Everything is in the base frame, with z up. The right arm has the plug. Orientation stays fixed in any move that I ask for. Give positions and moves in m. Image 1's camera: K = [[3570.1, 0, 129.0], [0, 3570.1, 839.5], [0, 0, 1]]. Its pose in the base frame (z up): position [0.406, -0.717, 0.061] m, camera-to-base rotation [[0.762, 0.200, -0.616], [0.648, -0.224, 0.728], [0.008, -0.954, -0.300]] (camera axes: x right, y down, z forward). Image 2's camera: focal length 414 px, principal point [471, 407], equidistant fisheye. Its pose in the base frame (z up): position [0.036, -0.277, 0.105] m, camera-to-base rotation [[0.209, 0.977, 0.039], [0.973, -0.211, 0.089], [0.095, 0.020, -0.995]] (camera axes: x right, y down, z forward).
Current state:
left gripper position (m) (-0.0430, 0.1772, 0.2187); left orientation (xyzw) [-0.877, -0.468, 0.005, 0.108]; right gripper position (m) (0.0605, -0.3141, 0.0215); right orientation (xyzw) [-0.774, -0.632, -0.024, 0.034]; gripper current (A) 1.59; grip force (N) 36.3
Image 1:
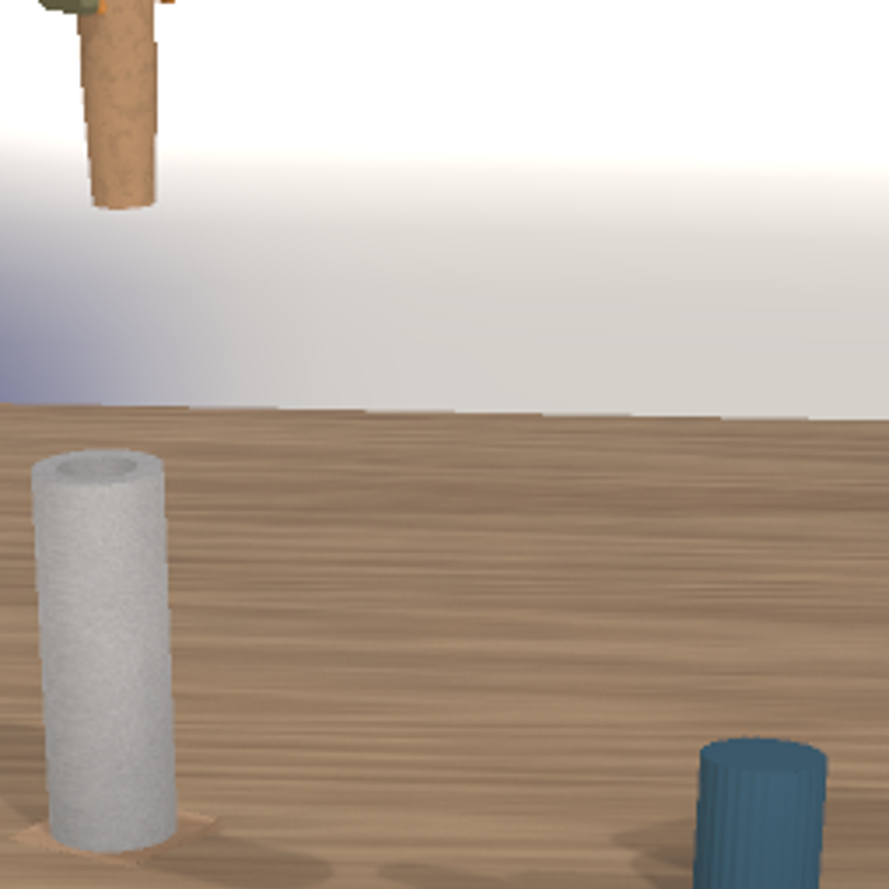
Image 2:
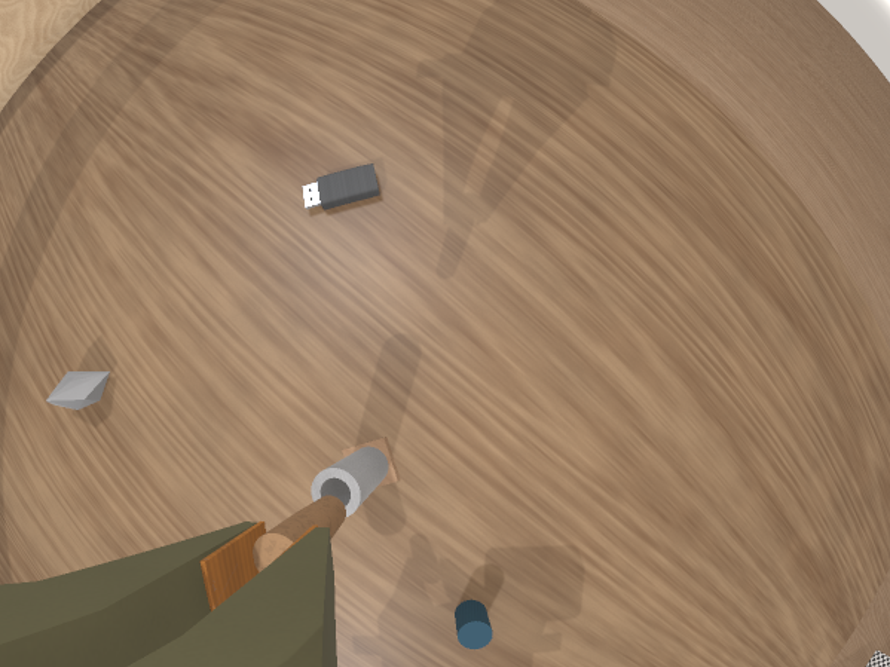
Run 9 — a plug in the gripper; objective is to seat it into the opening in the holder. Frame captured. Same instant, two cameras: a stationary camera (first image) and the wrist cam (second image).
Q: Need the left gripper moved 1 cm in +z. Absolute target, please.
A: (-0.0430, 0.1772, 0.2287)
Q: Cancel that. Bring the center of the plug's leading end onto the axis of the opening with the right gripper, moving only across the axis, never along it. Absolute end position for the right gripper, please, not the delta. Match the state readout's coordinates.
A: (0.0628, -0.3254, 0.0205)
